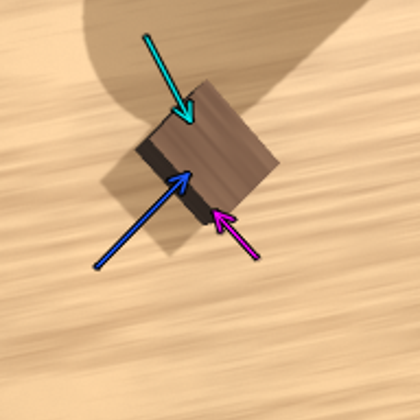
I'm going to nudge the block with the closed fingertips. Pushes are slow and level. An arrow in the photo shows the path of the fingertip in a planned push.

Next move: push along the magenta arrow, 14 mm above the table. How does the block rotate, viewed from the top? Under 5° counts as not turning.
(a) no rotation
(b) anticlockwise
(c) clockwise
c
